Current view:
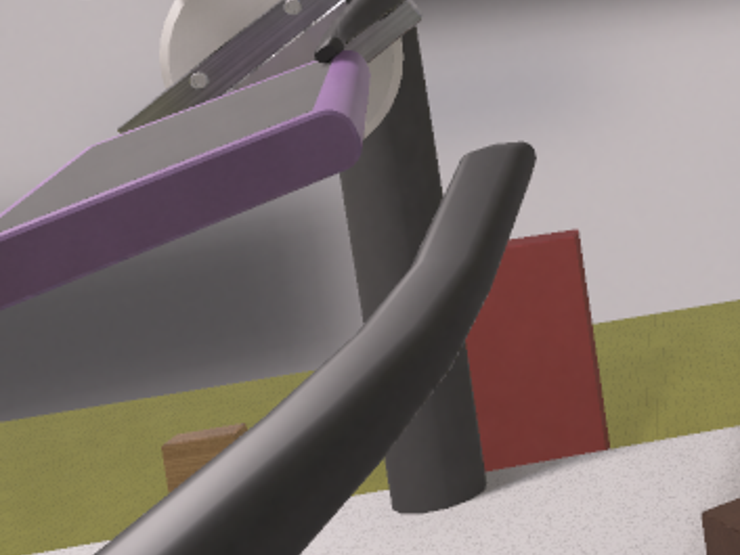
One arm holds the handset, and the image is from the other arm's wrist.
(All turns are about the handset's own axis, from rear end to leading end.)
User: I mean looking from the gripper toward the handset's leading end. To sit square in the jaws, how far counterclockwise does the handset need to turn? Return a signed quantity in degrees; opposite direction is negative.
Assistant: -18
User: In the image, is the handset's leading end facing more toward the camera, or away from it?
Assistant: toward
